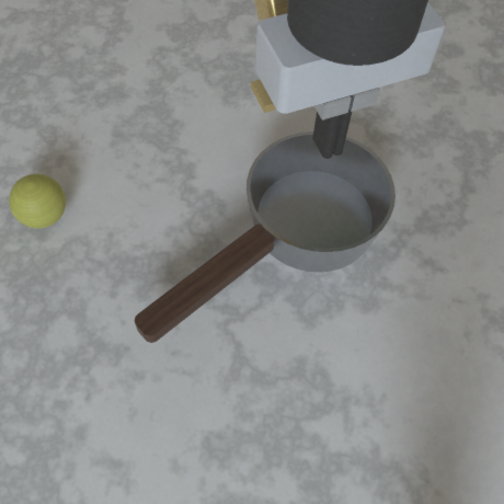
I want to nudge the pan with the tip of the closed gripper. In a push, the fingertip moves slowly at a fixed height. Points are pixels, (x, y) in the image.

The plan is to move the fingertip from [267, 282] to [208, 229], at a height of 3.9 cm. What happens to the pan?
It slides, and turns clockwise by about 30° (seen from above).
